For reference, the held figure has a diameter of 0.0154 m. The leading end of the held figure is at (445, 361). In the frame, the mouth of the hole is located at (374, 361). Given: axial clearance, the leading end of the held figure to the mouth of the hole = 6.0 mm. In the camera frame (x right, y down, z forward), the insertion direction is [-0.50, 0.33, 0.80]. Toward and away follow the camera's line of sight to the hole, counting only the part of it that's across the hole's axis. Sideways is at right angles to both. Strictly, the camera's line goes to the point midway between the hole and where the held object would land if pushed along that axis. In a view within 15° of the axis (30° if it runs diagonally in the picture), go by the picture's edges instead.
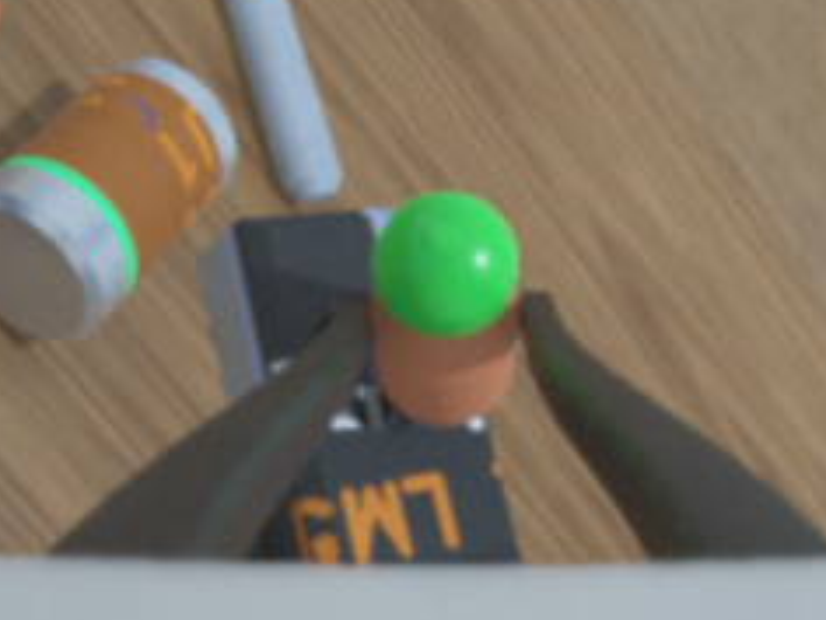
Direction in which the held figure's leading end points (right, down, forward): [0.01, 0.38, 0.92]
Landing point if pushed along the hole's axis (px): (419, 375)

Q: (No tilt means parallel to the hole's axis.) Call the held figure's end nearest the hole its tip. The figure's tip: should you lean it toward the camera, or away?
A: toward

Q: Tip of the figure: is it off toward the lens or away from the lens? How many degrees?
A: Away from the lens, 26°

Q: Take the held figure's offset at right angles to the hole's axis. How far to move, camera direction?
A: 4.4 mm toward the camera.

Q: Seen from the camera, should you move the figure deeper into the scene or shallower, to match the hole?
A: Shallower

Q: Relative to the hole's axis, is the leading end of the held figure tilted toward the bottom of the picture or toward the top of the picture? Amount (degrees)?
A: Down, 17°

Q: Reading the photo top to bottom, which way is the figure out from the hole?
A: Toward the bottom

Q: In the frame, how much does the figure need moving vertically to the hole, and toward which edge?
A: 3.9 mm, toward the top edge
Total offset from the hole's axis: 5.9 mm
